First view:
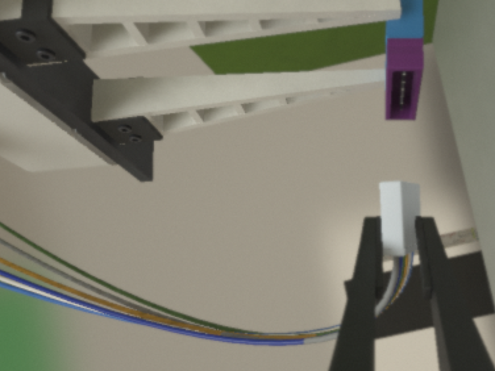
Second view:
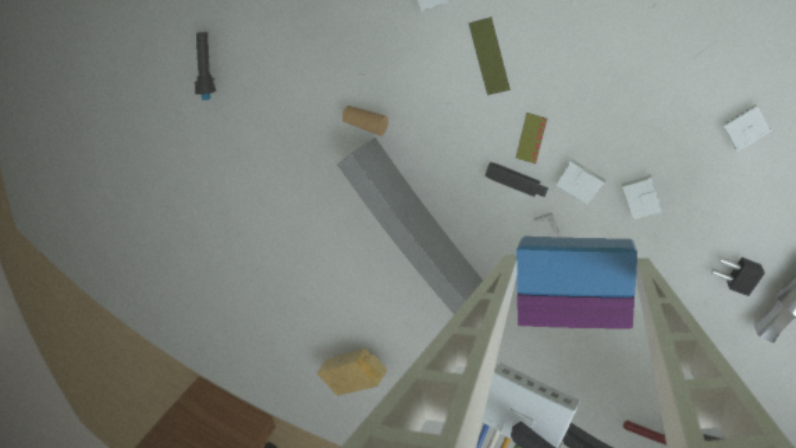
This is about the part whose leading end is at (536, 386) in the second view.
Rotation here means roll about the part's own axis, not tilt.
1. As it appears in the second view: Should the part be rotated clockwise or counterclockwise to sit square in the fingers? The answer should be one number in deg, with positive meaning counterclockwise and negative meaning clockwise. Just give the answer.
16

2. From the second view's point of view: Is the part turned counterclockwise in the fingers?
No
